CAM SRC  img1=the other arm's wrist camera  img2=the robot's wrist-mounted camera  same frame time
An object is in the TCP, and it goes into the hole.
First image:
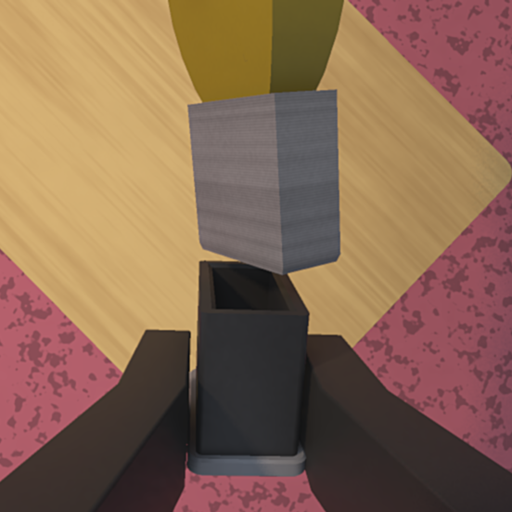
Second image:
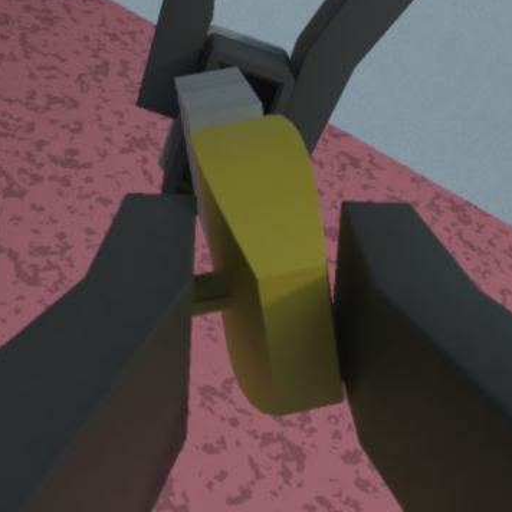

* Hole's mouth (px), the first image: [246, 283]
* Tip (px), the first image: [264, 254]
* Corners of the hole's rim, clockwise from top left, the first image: [211, 263], [270, 265], [291, 309], [216, 307]
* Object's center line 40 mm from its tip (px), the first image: [251, 24]
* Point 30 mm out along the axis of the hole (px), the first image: [255, 121]
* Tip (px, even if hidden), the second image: [216, 139]
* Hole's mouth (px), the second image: [226, 141]
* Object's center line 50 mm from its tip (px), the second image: [260, 244]
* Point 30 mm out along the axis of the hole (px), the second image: [232, 186]
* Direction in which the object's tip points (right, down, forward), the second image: [-0.14, -0.25, 0.96]
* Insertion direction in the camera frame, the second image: [-0.03, -0.21, 0.98]
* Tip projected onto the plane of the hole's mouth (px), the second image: [215, 131]
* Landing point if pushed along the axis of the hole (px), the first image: [262, 286]
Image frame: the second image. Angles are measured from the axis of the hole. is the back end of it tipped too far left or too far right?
right
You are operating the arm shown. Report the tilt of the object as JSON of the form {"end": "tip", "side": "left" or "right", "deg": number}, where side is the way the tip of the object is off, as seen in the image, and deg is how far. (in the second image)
{"end": "tip", "side": "left", "deg": 6}
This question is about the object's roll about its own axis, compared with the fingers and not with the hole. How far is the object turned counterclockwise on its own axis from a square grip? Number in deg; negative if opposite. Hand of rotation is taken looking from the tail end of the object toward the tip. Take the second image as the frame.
11
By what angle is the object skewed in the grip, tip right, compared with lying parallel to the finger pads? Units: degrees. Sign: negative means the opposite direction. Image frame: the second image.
-7
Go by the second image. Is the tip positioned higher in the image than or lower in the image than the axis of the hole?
Higher
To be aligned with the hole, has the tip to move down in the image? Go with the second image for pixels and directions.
Yes
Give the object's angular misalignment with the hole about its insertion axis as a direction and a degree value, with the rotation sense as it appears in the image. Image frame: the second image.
anticlockwise 28 deg
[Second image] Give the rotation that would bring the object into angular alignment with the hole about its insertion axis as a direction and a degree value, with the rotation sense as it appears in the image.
clockwise 28 deg
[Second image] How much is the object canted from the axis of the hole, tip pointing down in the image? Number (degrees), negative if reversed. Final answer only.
-3
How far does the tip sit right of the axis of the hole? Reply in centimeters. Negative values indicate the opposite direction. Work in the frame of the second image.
-0.2
